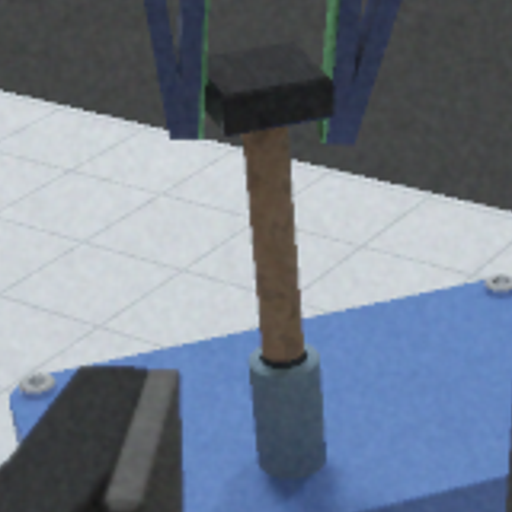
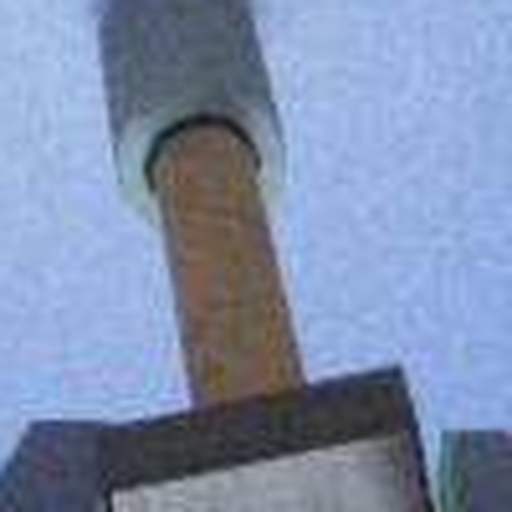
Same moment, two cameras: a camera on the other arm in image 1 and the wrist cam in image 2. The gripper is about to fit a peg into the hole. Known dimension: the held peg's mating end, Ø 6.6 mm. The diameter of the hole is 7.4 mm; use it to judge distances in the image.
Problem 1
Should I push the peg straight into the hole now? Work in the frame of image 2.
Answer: Yes. It's lined up and straight, so push it straight in.
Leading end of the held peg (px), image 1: [283, 350]
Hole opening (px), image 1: [283, 356]
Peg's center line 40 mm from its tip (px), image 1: [262, 100]
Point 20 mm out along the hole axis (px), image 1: [274, 238]
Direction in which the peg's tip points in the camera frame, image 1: [0.04, 0.79, 0.61]
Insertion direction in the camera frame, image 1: [0.04, 0.79, 0.61]
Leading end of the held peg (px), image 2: [204, 174]
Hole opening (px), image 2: [202, 166]
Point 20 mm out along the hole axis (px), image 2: [233, 322]
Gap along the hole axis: 0.0011 m
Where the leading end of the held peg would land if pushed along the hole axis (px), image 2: [202, 166]
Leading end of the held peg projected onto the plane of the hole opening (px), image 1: [283, 356]
